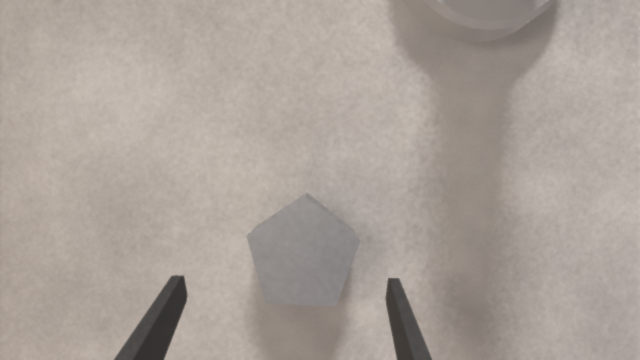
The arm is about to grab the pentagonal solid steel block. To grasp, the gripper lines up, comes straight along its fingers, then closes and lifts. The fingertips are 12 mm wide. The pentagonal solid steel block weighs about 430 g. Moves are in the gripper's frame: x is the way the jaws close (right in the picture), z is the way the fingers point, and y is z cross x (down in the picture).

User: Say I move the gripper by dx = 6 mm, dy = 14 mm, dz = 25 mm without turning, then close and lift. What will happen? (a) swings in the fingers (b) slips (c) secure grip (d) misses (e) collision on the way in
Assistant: b

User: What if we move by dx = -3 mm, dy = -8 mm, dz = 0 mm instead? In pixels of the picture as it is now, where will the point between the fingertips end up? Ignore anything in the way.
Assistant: (278, 269)

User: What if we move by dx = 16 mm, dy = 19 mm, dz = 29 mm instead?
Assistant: (325, 274)

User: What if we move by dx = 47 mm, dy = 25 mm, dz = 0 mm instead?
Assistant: (404, 334)
